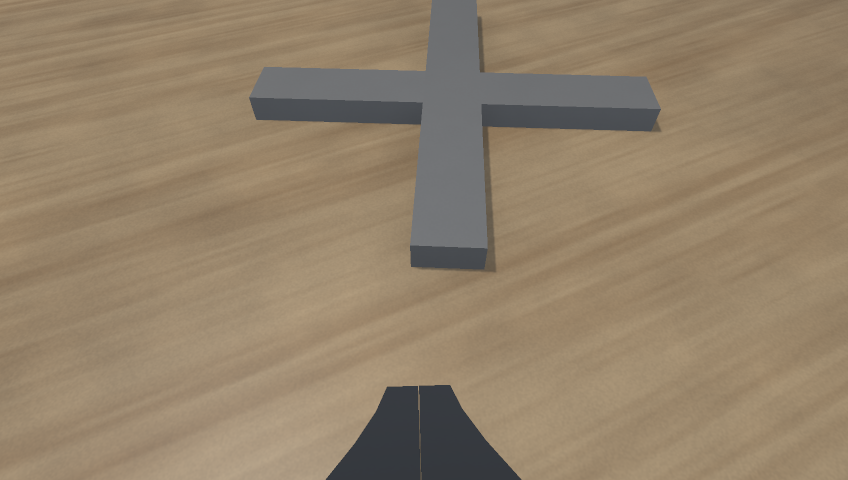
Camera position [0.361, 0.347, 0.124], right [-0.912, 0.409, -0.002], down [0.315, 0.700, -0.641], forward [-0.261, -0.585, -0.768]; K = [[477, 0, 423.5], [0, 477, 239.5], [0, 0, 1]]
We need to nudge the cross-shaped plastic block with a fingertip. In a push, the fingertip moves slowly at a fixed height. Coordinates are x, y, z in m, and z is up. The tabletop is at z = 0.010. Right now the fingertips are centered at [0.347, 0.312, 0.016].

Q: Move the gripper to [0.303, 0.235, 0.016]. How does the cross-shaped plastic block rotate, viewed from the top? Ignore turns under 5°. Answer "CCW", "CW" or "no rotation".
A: no rotation

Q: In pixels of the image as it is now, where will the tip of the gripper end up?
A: [446, 159]

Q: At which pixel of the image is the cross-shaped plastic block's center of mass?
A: [451, 98]

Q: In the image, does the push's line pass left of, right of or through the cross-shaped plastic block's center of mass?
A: Through it

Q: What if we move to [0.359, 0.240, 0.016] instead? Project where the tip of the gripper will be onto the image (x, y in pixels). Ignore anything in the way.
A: [286, 219]
